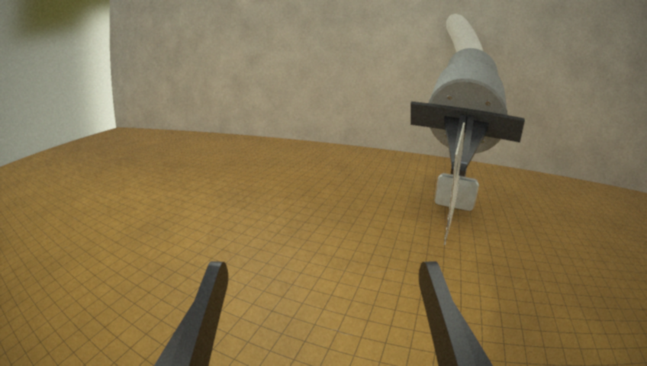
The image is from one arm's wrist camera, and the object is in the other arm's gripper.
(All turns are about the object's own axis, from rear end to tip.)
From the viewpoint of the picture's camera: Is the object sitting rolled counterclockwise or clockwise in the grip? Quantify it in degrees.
Counterclockwise, 3°

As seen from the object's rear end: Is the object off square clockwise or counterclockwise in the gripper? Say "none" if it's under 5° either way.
none

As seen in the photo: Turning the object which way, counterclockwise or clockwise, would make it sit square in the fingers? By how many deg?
Clockwise, 3°

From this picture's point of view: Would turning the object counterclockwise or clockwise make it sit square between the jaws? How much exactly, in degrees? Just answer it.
Clockwise, 3°
